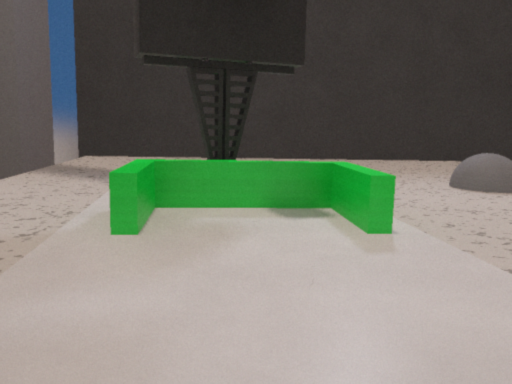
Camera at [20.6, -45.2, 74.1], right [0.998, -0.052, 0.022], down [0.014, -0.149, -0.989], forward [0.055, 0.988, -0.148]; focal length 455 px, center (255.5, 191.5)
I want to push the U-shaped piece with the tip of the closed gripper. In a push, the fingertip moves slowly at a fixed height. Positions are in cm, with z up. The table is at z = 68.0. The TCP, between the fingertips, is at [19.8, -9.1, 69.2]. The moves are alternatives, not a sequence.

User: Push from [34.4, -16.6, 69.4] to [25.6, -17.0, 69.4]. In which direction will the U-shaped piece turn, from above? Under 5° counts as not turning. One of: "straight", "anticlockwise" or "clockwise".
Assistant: clockwise

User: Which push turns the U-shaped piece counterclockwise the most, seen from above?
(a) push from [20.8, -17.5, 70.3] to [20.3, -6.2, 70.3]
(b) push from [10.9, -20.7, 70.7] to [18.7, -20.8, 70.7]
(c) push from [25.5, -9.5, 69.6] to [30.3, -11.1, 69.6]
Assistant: (b)

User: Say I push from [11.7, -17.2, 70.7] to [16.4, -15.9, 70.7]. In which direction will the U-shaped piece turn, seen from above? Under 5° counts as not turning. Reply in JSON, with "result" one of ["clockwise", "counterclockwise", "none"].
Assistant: {"result": "none"}
